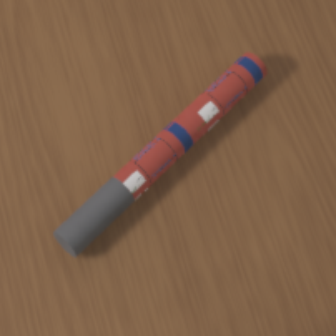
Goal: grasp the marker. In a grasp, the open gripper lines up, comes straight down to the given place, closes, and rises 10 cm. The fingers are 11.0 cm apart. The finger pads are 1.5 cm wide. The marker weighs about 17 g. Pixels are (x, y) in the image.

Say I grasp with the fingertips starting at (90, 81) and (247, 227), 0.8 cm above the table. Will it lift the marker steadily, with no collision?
Yes
